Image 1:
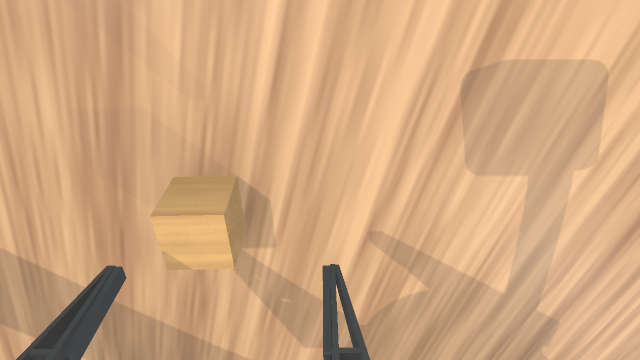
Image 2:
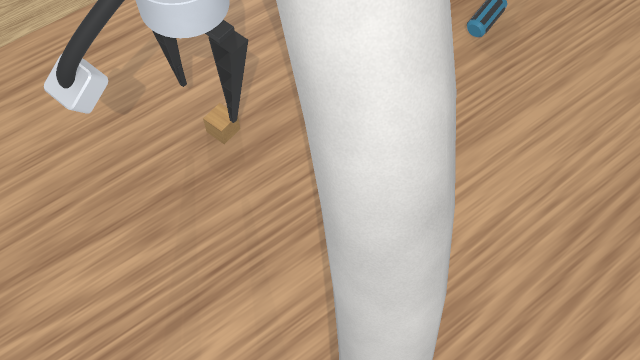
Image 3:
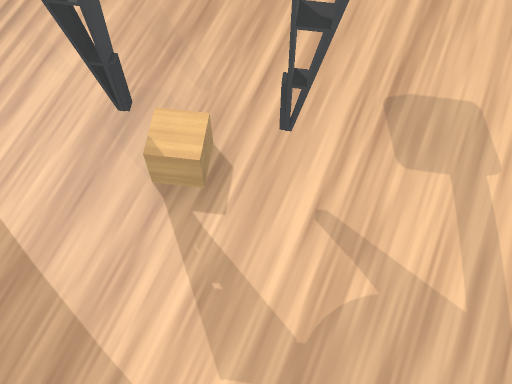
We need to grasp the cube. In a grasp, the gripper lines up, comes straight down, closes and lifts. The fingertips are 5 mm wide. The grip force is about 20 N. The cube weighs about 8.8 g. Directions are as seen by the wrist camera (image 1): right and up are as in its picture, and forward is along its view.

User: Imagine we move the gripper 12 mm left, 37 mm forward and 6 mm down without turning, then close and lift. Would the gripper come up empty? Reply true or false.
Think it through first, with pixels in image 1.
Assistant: Open fingertips: [139, 264] and [291, 263]
Their height above the table: 10 mm
Way in: clear.
Between the pads: nothing. They close 9 mm to the side of it.
Answer: true

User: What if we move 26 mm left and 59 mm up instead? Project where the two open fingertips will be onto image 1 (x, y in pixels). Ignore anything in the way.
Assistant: [43, 84] and [240, 82]

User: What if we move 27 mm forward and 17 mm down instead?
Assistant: [160, 299] and [322, 298]

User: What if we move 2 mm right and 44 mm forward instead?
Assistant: [181, 247] and [327, 246]

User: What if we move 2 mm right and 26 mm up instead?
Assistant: [131, 188] and [329, 187]

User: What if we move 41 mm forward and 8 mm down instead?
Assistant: [173, 268] and [322, 267]

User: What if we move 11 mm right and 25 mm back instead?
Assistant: [118, 294] and [366, 293]
